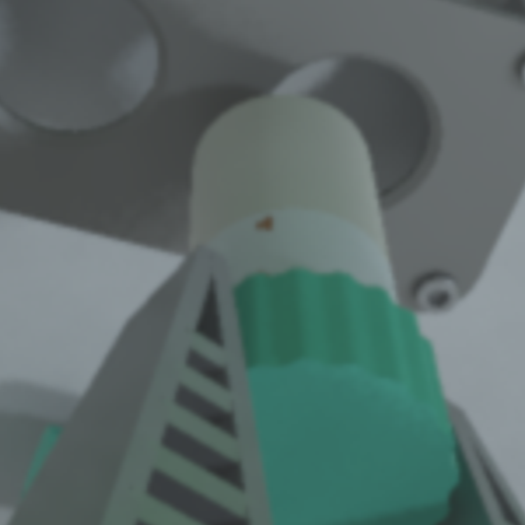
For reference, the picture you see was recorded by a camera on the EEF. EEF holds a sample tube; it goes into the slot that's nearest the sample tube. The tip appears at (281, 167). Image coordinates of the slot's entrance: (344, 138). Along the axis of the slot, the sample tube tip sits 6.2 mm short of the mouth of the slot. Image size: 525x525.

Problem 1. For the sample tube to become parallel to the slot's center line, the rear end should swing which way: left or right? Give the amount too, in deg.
0.0°
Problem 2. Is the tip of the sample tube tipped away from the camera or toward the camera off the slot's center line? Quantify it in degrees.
0.0°
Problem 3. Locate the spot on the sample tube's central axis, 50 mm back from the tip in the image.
(301, 454)
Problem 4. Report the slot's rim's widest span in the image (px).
174 px
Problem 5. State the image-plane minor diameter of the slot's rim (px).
148 px
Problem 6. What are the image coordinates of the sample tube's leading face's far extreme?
(289, 232)
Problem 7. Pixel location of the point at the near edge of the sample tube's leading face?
(272, 99)
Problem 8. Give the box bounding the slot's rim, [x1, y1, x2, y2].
[257, 62, 431, 210]
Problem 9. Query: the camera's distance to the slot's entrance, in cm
17.6 cm
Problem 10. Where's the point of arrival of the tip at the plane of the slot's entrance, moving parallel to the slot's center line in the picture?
(279, 142)
